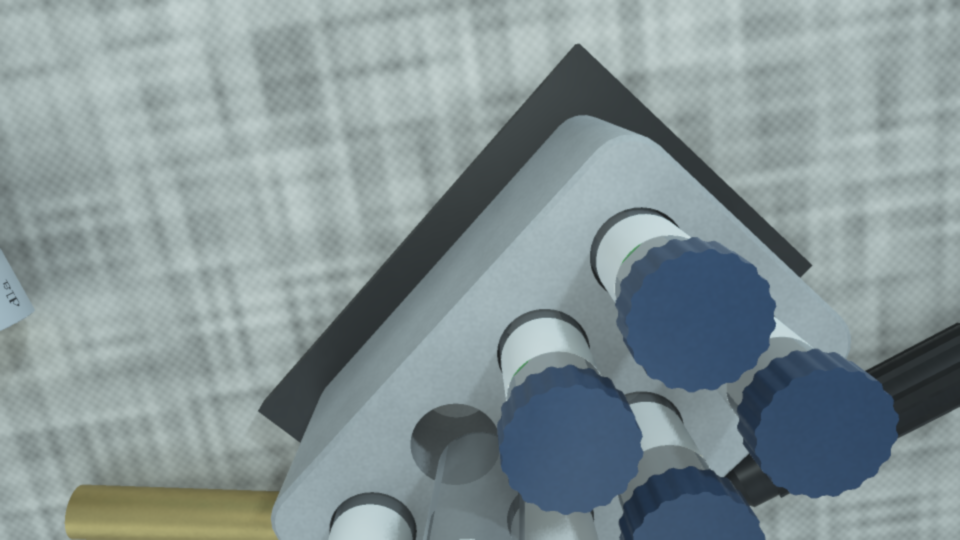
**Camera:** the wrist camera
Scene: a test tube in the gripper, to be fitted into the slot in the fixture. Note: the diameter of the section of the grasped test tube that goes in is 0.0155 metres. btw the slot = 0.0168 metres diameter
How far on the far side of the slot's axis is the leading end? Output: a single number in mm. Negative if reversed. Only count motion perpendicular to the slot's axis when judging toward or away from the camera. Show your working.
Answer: Leading end at [481, 468], slot at [455, 444]
Gap along the axis ≈ 5.3 mm
Pushed straight in, it lands at [480, 453]
Its miss has a component of 9.1 px away from the camera
Scale that way ≈ 4.84 px/mm
Offset = 9.1 / 4.84 = 1.9 mm
Answer: +1.9

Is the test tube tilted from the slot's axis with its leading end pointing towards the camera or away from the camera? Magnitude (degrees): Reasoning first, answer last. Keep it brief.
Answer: Leading end at [481, 468]
10 mm back along its center line: [478, 500]
If it were straight, that would be at [482, 499]
The difference has a component of 0.7 px away from the camera
At about 5.29 px/mm, that's 0.7 / 5.29 = 0.1 mm
Its tail end leans asin(0.1 / 10) = 1° that way, so its leading end points towards the camera
Answer: Towards, 1°
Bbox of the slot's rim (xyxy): [410, 403, 500, 484]
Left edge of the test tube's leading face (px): [442, 467]
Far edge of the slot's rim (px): [456, 484]
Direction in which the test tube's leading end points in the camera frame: [0.06, -0.28, 0.96]
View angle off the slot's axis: 28°
